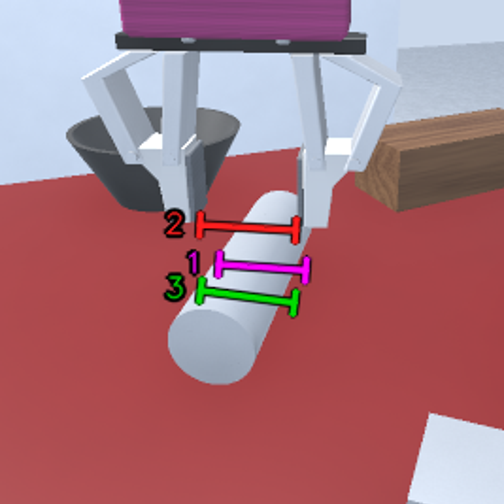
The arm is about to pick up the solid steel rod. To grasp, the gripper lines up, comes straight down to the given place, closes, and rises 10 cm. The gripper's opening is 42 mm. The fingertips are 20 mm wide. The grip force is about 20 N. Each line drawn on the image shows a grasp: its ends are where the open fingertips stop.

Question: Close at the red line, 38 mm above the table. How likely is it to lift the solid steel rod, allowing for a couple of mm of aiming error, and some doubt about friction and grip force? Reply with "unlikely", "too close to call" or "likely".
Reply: unlikely
